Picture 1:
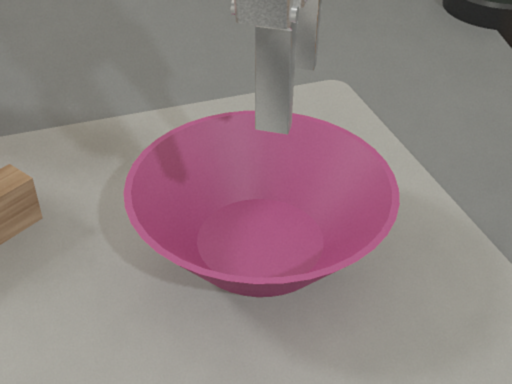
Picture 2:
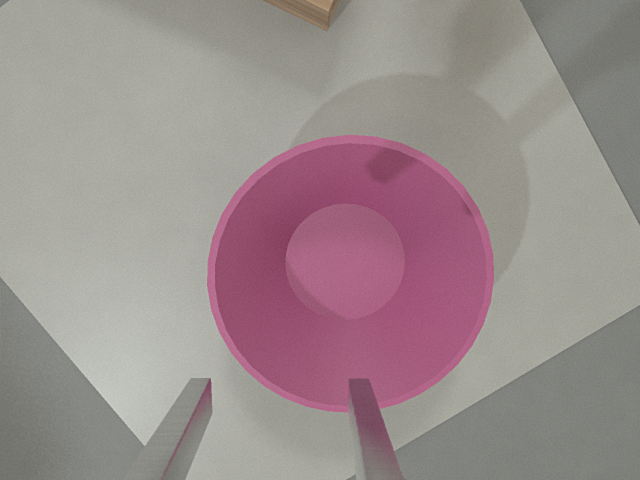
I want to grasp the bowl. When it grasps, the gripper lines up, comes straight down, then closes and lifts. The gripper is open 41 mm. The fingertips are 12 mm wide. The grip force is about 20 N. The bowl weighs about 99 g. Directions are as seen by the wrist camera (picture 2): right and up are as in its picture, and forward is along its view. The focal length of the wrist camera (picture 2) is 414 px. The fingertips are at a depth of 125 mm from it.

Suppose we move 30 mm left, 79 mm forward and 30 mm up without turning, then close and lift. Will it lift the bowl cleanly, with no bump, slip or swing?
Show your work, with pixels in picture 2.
Open fingertips: [193, 275] and [276, 275]
Their height above the table: 24 mm
Way in: clear.
The fingers overlap it by 17 mm from their tips.
Width at the pads: 17 mm
Once gripped, the pads press on it about 20° from head-on.
Weight: about 99 g
Center of mass: [347, 269], 58 mm horizontally from the middle of where it's gripped
That's more twist than the pads can resist.
Answer: No

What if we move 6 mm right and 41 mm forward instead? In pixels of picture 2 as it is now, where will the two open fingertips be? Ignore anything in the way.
[253, 357] and [356, 358]

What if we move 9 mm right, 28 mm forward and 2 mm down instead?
[256, 372] and [367, 372]
